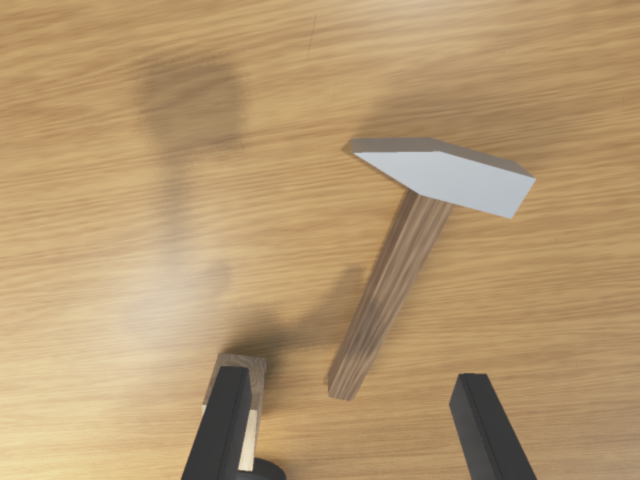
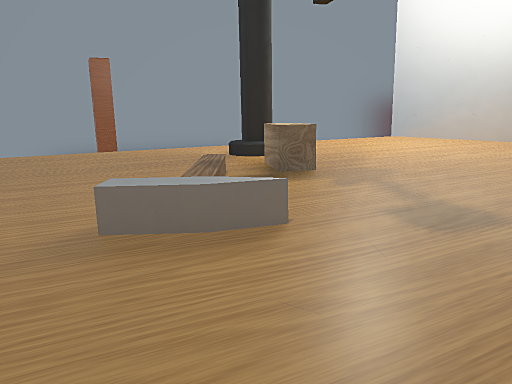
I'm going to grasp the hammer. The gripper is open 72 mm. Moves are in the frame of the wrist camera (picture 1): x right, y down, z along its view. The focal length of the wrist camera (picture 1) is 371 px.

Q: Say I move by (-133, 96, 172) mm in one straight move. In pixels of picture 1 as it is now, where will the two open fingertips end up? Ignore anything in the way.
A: (127, 418) and (215, 420)

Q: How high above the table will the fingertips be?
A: 37 mm

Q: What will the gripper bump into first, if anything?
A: The wooden block
